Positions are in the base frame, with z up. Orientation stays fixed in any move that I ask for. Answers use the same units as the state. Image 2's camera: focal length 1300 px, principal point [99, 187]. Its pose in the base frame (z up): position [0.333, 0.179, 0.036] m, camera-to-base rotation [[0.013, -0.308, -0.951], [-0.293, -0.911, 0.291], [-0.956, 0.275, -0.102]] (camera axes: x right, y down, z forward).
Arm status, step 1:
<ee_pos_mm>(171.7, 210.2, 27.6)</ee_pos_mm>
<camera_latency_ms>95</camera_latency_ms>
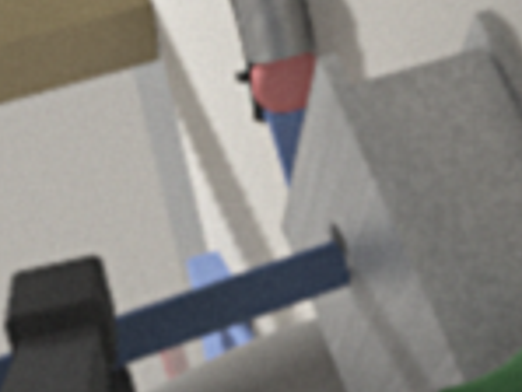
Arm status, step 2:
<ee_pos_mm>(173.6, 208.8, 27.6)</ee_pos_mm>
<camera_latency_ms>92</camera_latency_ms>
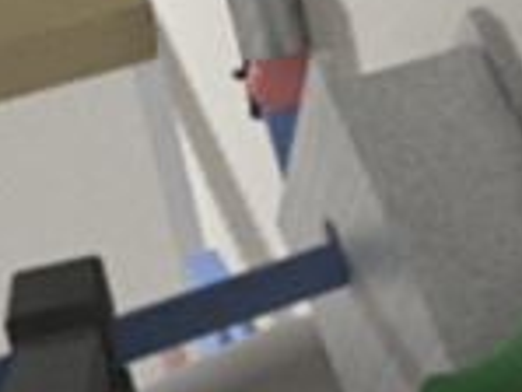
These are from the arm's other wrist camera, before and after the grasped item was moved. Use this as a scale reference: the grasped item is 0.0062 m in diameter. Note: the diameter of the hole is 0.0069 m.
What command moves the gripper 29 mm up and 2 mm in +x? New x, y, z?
(175.6, 208.8, 56.6)
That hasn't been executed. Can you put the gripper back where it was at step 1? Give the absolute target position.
(171.7, 210.2, 27.6)
